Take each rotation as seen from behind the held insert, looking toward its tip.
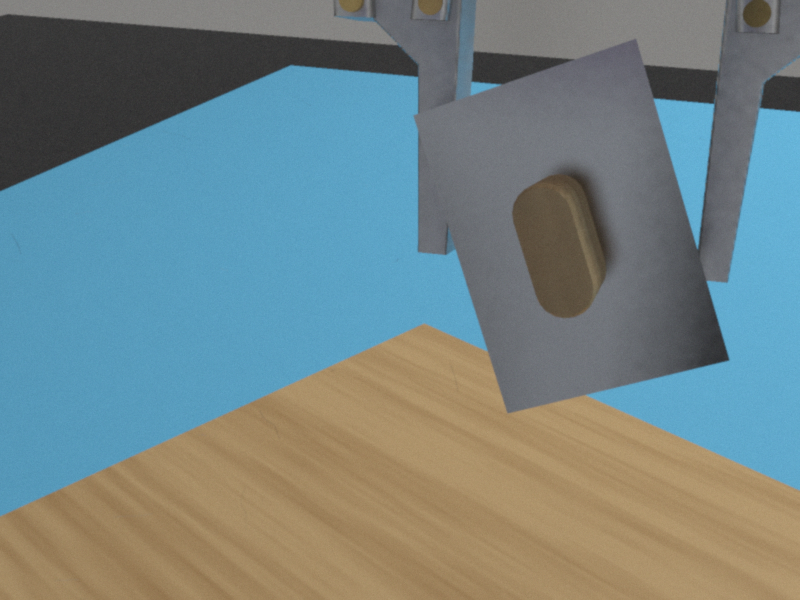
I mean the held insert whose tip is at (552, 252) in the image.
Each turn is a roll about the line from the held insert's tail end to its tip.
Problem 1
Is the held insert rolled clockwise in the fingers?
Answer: yes
